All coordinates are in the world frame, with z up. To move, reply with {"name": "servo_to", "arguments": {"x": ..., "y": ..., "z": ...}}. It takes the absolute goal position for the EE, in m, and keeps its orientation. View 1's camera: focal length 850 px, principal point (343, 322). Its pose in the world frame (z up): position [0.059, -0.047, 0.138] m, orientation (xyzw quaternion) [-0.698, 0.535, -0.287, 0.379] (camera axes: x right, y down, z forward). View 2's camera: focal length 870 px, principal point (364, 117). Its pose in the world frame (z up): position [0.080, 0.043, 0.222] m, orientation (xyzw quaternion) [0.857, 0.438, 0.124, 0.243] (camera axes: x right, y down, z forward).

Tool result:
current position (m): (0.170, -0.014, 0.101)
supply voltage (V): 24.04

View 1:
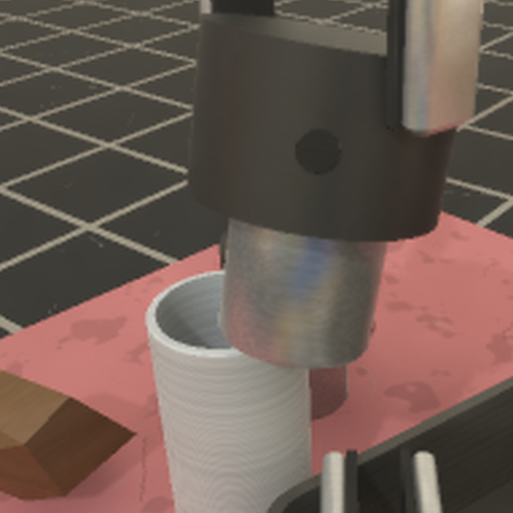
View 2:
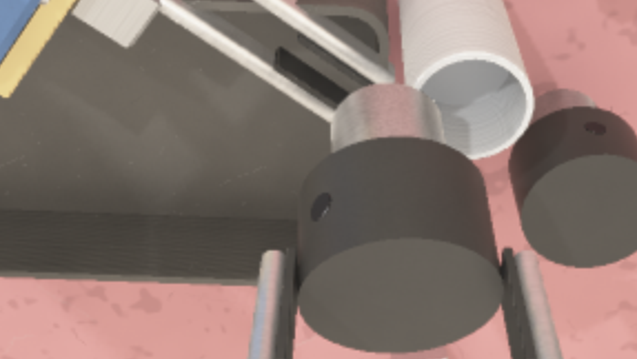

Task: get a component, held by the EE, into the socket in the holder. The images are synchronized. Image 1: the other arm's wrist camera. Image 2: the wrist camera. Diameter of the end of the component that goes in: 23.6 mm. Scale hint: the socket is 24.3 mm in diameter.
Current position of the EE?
(0.170, -0.014, 0.101)
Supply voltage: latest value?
24.04 V
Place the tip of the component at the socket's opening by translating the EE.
{"name": "servo_to", "arguments": {"x": 0.180, "y": 0.001, "z": 0.097}}
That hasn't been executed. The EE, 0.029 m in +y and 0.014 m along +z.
{"name": "servo_to", "arguments": {"x": 0.170, "y": 0.015, "z": 0.115}}
